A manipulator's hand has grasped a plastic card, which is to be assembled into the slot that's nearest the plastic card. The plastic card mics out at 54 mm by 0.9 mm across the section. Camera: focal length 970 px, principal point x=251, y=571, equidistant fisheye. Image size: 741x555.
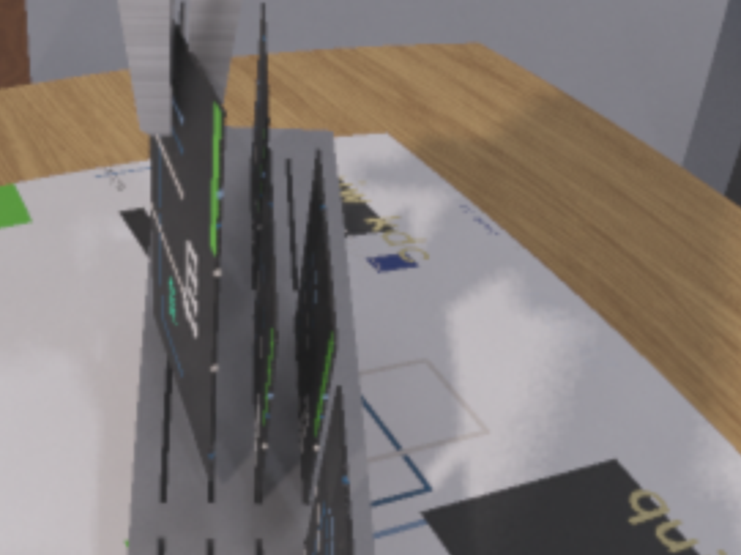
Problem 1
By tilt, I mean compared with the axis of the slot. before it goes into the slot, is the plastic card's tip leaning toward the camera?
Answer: yes
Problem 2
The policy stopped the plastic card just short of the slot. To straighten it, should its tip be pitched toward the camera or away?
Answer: Its tip should be pitched away from the camera.
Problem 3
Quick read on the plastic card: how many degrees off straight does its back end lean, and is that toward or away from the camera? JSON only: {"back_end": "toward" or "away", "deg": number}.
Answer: {"back_end": "away", "deg": 6}
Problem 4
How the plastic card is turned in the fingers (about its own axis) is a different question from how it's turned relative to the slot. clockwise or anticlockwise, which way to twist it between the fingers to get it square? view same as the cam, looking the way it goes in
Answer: clockwise
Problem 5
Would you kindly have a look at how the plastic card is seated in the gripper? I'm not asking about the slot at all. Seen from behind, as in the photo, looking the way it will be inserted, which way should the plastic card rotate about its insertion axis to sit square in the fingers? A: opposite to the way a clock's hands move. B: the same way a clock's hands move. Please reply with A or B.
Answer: B
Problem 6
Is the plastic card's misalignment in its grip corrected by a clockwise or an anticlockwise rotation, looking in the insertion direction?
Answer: Clockwise
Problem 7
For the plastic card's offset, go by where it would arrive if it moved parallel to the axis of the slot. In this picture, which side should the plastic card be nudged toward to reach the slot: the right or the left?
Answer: It should be nudged toward the left.
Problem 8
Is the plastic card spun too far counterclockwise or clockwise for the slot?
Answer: Counterclockwise
